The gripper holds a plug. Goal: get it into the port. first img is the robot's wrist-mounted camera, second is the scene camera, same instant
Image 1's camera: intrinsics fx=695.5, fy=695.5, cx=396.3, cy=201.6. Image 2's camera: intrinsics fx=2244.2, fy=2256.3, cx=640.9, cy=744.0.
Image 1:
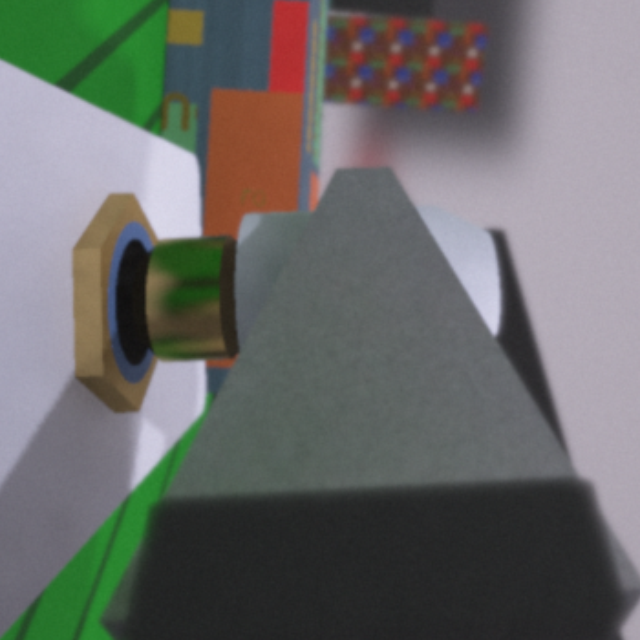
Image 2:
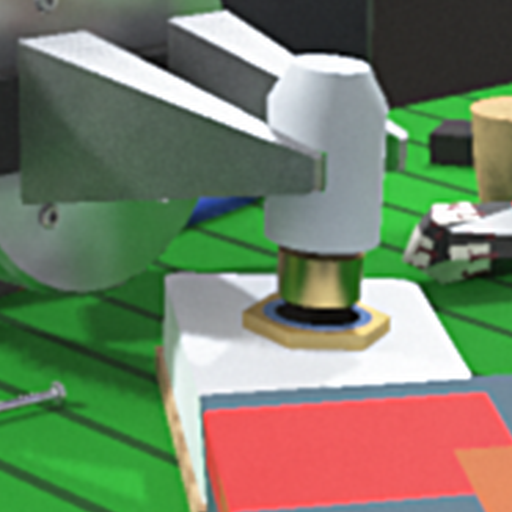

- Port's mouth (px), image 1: (136, 301)
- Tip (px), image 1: (146, 300)
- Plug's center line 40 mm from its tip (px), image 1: (439, 286)
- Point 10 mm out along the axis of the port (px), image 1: (211, 297)
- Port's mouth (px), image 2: (317, 313)
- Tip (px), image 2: (318, 306)
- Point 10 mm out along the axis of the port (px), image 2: (320, 263)
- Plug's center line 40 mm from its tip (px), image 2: (328, 101)
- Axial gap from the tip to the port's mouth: 1.3 mm
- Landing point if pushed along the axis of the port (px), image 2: (318, 313)
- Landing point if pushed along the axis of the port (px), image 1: (136, 301)
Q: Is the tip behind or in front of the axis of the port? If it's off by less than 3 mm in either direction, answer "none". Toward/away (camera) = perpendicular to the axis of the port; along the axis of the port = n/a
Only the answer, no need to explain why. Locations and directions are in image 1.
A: none
